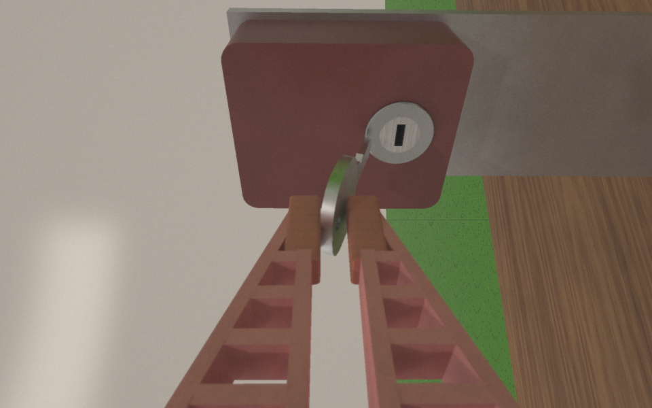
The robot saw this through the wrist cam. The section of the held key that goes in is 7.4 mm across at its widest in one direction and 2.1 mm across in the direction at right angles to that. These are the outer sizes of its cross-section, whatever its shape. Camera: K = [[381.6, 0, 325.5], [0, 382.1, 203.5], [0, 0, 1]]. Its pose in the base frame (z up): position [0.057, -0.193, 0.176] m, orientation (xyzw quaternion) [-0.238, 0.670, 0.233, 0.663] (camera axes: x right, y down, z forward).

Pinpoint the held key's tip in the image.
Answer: (368, 140)
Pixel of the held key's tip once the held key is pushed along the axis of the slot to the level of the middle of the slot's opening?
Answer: (367, 136)
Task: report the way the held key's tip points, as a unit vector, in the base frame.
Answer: [0.95, -0.01, -0.30]
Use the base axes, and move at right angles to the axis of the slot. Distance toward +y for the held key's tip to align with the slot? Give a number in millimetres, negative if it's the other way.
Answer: -0.4
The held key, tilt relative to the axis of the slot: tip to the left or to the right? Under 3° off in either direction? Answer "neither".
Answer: right
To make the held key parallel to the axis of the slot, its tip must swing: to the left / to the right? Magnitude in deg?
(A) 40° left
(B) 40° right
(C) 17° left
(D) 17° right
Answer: C
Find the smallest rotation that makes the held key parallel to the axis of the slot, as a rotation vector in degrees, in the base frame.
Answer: [0, -18, 0]
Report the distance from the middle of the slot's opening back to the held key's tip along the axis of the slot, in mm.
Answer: 3.1
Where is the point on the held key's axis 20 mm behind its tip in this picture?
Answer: (354, 174)
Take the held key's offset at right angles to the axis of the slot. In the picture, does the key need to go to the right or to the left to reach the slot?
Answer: It needs to go to the right.
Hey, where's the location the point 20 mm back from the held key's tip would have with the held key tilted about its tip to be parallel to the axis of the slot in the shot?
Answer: (375, 175)
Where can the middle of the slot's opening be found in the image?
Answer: (399, 135)
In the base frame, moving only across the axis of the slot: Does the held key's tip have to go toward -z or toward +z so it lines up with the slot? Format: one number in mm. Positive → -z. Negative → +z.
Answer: 10.7
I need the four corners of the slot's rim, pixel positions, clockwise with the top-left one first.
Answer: (397, 124), (405, 124), (402, 146), (394, 146)
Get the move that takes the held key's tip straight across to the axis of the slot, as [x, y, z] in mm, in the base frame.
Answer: [0.0, -0.4, -10.7]
